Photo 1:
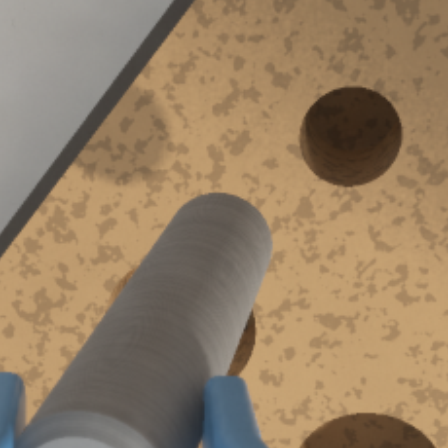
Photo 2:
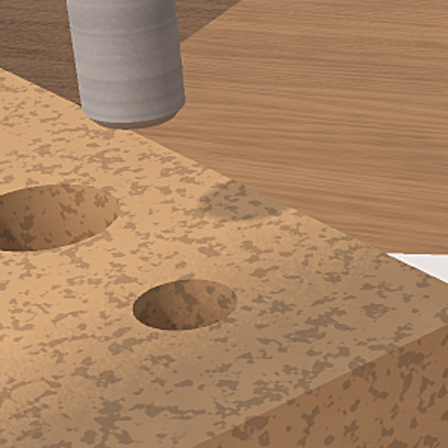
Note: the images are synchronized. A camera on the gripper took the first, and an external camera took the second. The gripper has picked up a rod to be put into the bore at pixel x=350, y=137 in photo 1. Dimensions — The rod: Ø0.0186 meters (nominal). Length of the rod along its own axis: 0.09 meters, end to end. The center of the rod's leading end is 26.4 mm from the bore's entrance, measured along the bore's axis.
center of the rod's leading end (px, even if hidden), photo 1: (220, 241)
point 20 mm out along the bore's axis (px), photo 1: (347, 163)
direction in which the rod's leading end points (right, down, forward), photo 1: [0.26, -0.41, 0.87]
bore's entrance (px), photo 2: (185, 304)
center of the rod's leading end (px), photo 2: (135, 115)
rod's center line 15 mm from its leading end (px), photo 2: (125, 32)
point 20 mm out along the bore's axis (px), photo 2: (172, 199)
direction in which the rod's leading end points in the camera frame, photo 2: [0.05, 0.83, 0.55]
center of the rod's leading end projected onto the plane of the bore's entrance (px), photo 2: (153, 248)
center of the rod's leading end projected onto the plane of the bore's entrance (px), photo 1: (237, 200)
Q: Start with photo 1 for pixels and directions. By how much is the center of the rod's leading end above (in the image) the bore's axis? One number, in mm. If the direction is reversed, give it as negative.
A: -14
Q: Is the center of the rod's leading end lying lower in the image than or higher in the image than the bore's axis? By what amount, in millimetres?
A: lower, 14 mm
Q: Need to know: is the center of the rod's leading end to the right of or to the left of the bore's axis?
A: left
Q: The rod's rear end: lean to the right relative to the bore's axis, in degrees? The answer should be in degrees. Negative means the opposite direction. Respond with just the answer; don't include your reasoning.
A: -2
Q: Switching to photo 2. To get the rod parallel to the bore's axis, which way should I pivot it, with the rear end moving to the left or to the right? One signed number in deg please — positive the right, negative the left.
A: -1
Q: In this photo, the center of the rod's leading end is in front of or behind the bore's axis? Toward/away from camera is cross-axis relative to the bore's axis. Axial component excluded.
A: behind
